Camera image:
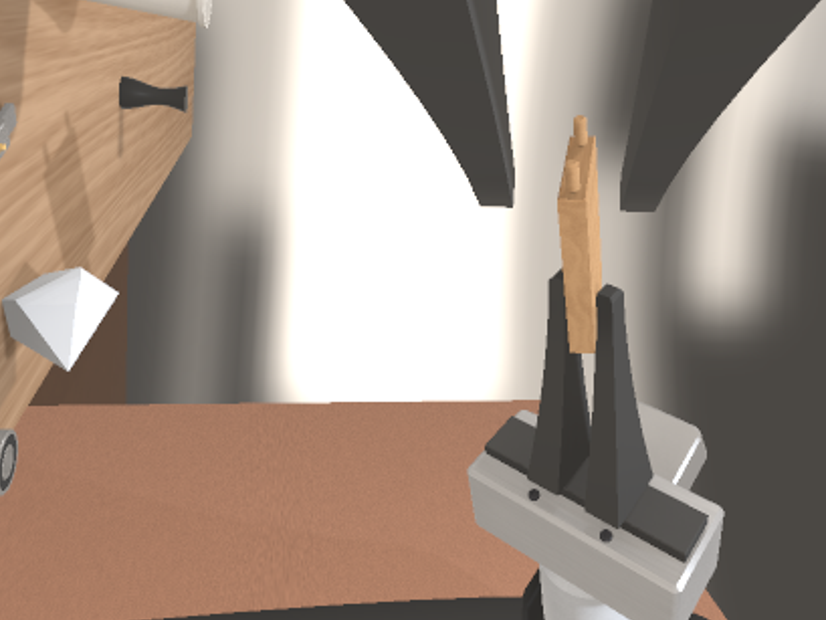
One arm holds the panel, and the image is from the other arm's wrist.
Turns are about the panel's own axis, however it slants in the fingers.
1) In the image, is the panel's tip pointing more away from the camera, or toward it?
toward
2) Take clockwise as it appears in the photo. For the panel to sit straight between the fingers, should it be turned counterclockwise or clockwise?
clockwise
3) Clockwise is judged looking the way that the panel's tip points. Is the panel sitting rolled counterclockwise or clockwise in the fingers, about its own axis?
clockwise
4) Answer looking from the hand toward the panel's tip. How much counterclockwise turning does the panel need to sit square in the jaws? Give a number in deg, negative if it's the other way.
+26
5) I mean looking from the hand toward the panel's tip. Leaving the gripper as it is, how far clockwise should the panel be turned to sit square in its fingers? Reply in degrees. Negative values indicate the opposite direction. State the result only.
-26
